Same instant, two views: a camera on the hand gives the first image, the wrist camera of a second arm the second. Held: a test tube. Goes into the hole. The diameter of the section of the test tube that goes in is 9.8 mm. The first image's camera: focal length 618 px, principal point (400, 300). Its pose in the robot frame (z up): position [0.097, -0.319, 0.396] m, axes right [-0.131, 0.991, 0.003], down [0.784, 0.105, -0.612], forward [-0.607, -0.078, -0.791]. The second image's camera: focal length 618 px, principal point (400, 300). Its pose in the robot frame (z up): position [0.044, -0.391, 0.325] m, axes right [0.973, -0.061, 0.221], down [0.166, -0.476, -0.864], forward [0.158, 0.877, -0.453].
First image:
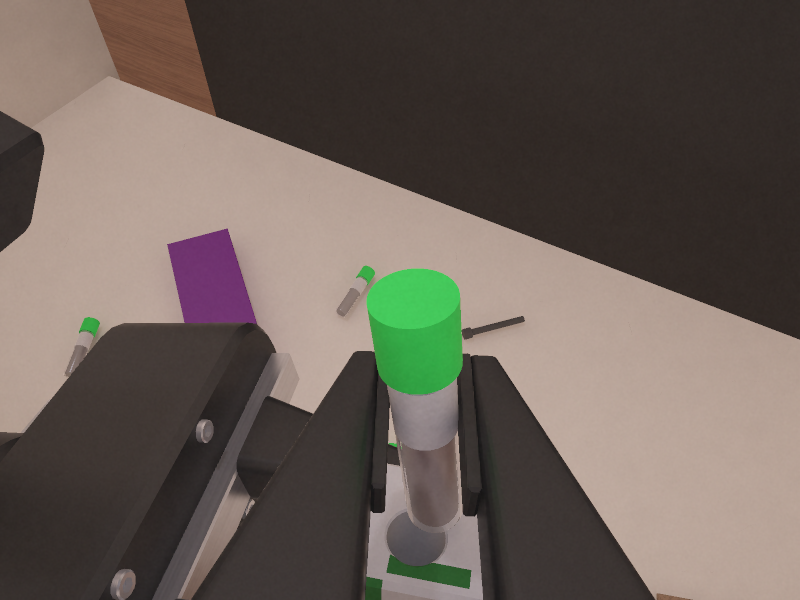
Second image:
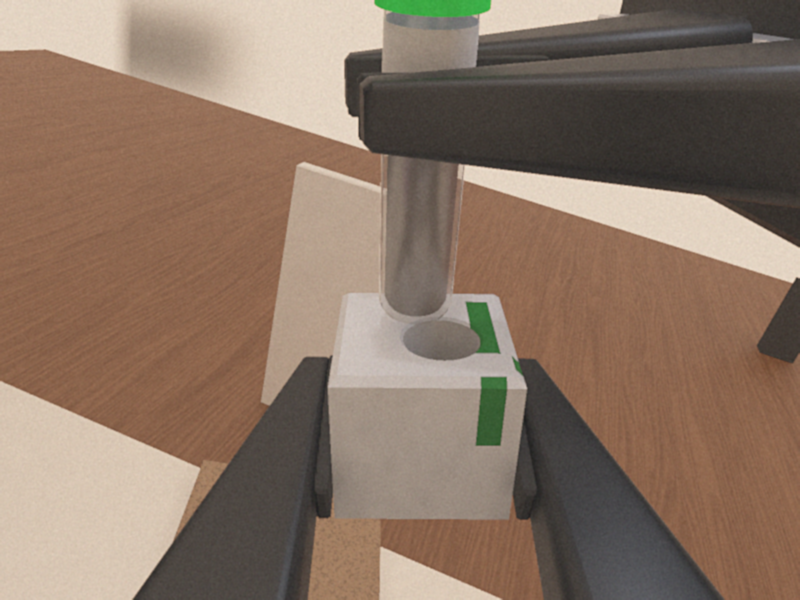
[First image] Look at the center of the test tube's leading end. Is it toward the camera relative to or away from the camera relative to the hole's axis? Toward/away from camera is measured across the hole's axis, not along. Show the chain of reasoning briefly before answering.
The first image: tip at (435, 509), hole at (416, 536)
The second image: tip at (414, 304), hole at (441, 337)
Let g be the gap along the axis, d the offset away from the first image's camera, and s the offset to the right in the first image
s ≈ 2.8 mm
In the first image it looks 4.7 mm out along the axis: 0.48 g + 0.88 d - 0.02 s = 4.7
In the second image it looks 4.2 mm out along the axis: 0.85 g - 0.08 d + 0.52 s = 4.2
Solving: g = 3.6 mm, d = 3.5 mm
Answer: Away
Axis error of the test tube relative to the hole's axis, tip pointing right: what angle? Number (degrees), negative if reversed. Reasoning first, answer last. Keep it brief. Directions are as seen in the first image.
Tip at (435, 509)
30 mm back along its center line: (423, 396)
If it were straight, that would be at (449, 397)
The difference has a component of 25.6 px left
At about 6.95 px/mm, that's 25.6 / 6.95 = 3.7 mm
Its tail end leans asin(3.7 / 30) = 7° that way, so its tip points right
Answer: 7
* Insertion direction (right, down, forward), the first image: [-0.03, 0.76, 0.65]
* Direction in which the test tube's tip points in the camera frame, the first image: [0.09, 0.76, 0.64]
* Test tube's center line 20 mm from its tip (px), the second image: (422, 166)
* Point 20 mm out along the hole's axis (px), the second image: (449, 194)
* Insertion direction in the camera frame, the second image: [-0.01, 0.88, 0.48]
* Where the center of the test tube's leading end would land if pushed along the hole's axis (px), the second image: (414, 326)
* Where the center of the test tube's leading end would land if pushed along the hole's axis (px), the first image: (434, 520)
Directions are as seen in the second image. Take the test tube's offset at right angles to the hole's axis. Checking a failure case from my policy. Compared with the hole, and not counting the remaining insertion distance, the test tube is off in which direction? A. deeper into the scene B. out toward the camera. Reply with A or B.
A
